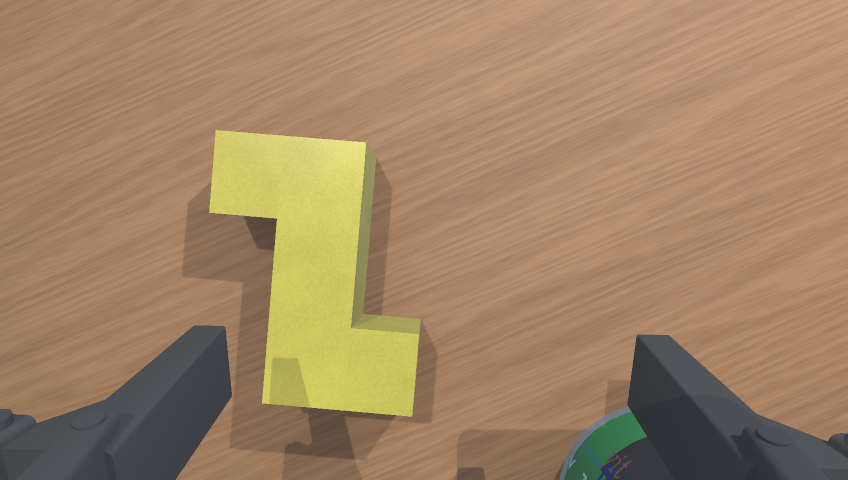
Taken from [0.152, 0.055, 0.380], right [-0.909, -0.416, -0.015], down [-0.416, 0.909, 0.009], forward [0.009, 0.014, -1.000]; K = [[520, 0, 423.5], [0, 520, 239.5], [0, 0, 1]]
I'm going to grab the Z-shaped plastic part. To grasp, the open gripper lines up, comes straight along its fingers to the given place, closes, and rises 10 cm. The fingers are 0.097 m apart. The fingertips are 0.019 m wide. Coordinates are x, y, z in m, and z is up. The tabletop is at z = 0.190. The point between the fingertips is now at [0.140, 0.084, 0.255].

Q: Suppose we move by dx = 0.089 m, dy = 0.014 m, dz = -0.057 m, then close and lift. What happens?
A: A finger hits the Z-shaped plastic part on the way in.

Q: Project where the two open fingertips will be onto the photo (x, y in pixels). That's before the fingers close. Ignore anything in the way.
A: [46, 254] and [319, 259]

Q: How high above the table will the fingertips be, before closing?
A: 0.009 m

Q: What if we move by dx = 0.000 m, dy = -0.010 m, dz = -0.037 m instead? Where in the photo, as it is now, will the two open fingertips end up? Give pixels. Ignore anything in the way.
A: [287, 305] and [599, 311]

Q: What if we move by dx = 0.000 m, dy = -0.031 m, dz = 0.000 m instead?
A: [282, 244] and [687, 252]

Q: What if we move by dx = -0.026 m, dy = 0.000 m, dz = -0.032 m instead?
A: [349, 372] and [670, 379]

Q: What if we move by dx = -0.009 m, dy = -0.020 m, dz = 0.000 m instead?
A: [296, 304] and [700, 312]

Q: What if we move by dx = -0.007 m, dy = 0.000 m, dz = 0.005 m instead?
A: [247, 380] and [668, 389]

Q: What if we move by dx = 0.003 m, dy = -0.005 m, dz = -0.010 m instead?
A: [241, 329] and [614, 337]

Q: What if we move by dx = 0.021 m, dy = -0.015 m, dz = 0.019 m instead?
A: [131, 274] and [607, 284]
